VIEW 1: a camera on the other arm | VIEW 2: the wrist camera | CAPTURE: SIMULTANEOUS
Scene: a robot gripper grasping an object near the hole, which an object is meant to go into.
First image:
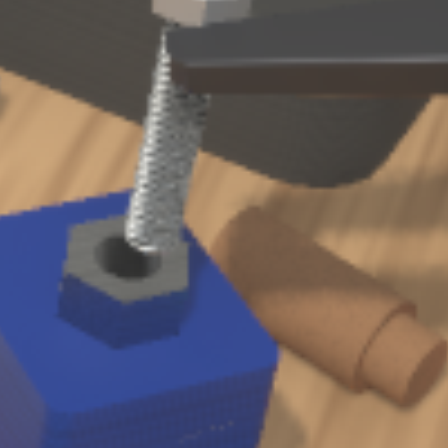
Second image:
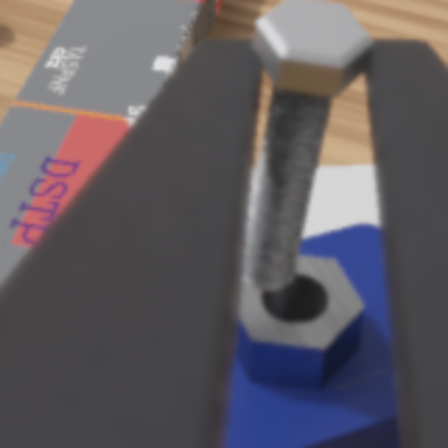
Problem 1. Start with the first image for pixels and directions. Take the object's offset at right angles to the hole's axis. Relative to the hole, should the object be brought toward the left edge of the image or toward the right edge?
It should be brought toward the left edge.
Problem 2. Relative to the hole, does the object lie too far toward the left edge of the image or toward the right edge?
It lies too far toward the right edge.
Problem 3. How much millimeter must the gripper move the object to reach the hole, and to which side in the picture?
2.0 mm to the left
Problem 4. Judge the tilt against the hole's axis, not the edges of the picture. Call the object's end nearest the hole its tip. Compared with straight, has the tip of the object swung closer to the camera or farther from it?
closer
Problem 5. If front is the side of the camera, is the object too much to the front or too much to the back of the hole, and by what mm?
Too much to the front, 3.0 mm.
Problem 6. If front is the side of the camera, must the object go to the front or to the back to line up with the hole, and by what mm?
To the back, 3.0 mm.
